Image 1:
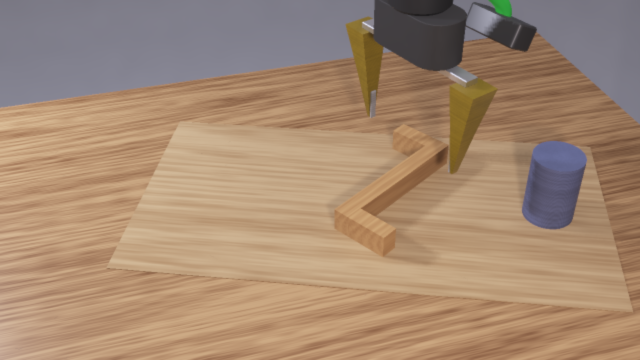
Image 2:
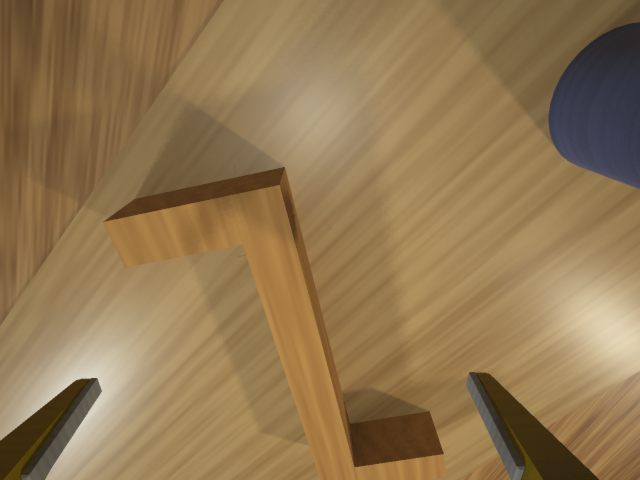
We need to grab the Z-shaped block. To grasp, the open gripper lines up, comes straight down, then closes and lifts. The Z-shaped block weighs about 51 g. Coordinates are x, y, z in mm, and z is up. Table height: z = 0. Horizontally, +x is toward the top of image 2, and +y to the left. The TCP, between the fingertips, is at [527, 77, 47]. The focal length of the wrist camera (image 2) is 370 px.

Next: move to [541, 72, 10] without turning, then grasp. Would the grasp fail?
No.
